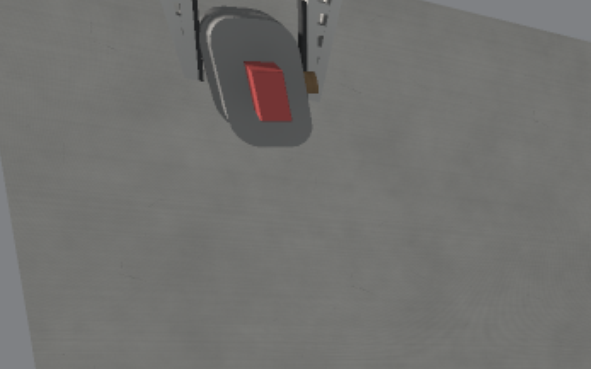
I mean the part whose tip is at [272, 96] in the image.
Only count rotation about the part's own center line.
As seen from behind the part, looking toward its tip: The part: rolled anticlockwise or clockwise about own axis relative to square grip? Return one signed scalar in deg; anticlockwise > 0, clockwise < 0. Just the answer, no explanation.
-9
